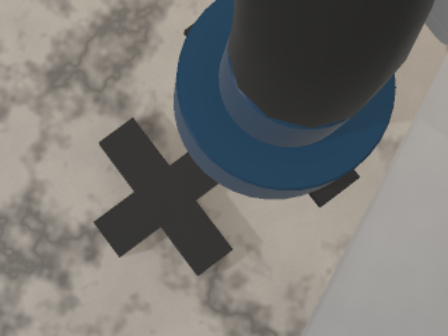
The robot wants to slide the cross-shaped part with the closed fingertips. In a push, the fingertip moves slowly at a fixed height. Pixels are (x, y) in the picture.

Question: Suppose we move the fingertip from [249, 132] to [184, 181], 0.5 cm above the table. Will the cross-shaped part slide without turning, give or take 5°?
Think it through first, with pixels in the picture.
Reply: In the picture, it goes mostly left.
The center of mass is at [165, 196].
The push's line passes through the center of mass.
Pushing left, through the center of mass, slides it with almost no turn.
Answer: Yes
